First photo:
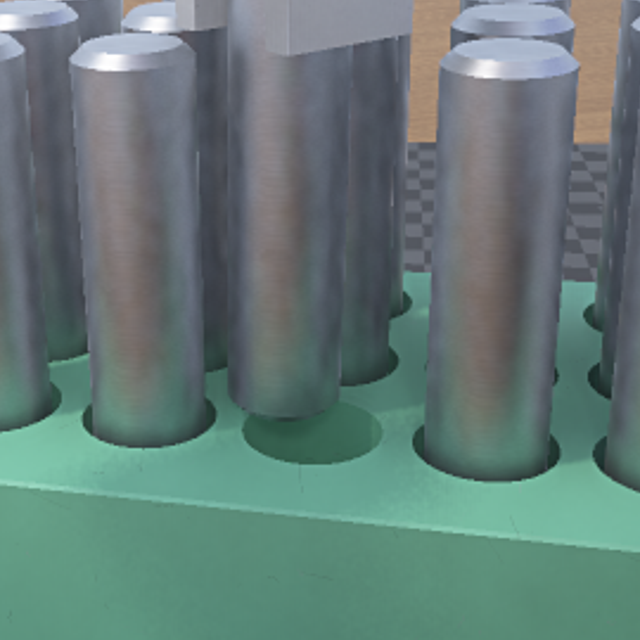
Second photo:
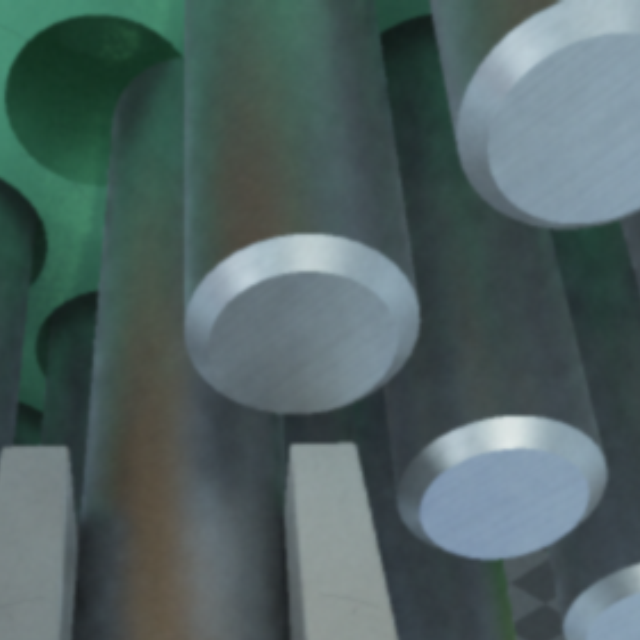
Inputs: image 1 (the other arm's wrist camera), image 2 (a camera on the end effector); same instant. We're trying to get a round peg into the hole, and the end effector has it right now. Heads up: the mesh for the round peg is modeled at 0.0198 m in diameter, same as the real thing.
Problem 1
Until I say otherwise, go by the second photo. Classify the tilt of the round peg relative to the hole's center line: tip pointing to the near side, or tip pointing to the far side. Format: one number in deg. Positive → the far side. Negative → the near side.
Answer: -1

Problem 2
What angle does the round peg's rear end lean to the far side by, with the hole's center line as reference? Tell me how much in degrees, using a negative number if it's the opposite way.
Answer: 1

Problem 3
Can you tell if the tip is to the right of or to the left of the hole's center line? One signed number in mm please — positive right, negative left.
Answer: 11.3

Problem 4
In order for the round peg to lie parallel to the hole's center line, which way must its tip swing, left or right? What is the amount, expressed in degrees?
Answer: 1° left

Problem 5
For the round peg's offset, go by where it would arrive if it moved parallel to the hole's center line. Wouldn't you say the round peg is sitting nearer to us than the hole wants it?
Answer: No
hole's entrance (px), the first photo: (312, 429)
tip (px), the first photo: (283, 400)
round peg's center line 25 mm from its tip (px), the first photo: (285, 269)
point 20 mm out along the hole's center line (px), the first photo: (312, 321)
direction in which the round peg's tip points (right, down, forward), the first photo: [0.02, 0.92, 0.38]
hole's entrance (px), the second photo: (101, 105)
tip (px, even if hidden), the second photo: (193, 120)
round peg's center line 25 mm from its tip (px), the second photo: (190, 253)
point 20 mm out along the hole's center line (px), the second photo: (95, 207)
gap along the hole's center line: 0.3 mm
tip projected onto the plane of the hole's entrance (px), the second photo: (193, 118)
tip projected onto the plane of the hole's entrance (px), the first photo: (283, 402)

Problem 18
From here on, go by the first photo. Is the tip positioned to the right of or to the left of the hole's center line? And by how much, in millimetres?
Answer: 4.9 mm left

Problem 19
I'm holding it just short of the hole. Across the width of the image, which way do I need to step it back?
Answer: To the right.
